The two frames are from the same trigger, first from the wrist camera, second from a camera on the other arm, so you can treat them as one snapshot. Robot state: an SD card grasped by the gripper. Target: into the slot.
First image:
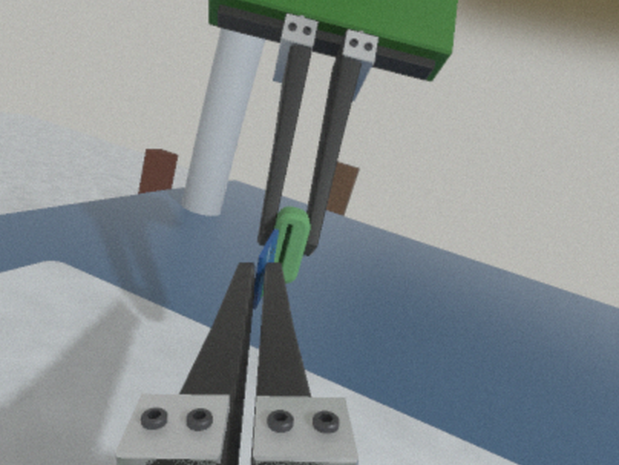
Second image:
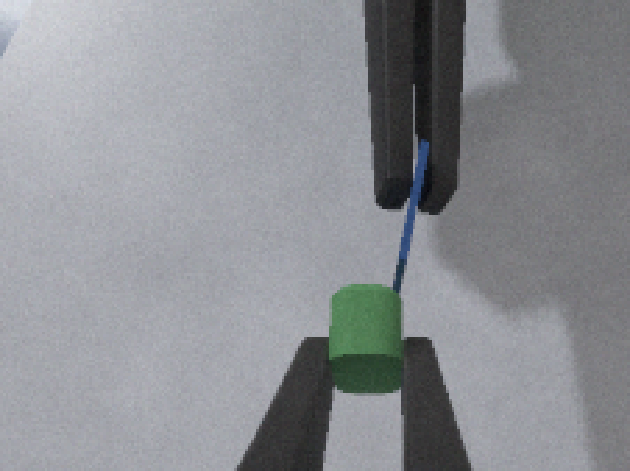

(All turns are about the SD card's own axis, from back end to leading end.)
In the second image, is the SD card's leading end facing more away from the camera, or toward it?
Toward

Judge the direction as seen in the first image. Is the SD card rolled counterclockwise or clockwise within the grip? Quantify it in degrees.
8° clockwise
